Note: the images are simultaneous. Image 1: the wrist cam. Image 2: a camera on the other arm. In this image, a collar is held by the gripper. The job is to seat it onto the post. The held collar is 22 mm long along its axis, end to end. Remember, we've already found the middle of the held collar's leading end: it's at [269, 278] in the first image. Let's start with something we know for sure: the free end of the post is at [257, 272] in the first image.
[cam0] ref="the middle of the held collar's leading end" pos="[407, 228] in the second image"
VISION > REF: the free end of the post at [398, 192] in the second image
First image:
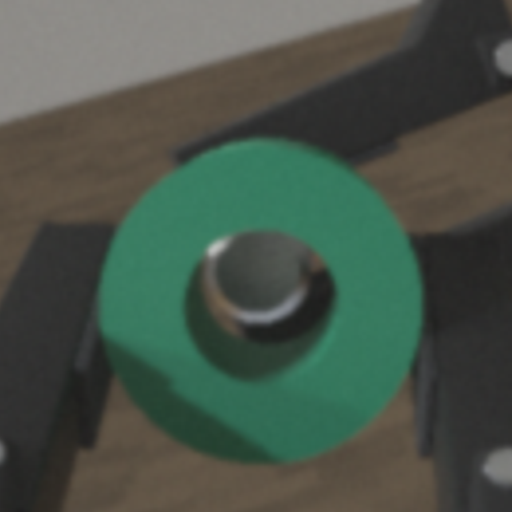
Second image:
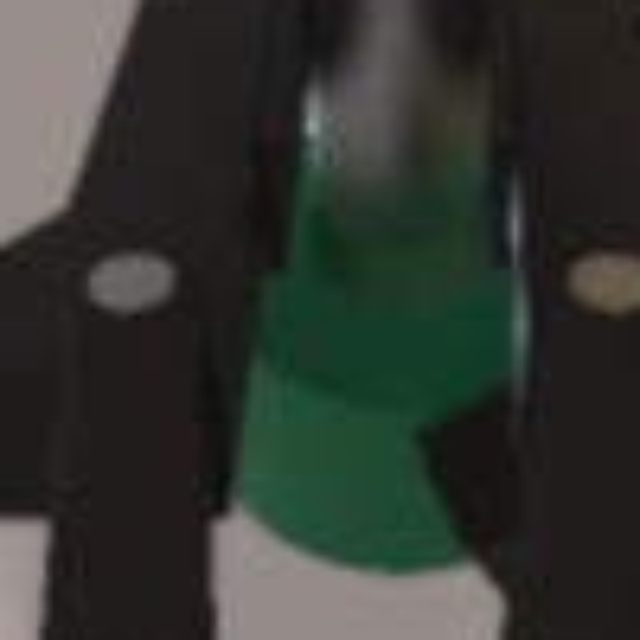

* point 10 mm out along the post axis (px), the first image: [250, 287]
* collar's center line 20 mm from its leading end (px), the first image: [262, 304]
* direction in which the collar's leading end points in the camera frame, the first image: [-0.04, -0.06, 1.00]
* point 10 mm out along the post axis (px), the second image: [398, 270]
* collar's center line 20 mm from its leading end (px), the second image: [400, 383]
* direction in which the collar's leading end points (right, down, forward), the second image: [0.05, -0.77, -0.64]
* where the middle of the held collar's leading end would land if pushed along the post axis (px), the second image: [407, 207]
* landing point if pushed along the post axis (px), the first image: [270, 274]
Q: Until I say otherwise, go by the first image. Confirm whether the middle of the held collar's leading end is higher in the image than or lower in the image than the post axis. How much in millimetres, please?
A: 0 mm
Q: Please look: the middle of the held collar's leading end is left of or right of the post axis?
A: right
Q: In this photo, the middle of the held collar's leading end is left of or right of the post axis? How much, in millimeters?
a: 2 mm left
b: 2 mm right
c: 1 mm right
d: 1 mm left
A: b
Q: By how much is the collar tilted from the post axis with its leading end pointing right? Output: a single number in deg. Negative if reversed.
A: -2
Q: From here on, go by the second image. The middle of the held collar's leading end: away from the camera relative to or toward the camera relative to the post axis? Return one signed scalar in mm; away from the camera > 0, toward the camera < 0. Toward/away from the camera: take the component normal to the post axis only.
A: -1
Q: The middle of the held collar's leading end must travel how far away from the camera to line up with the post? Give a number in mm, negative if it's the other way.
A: +1
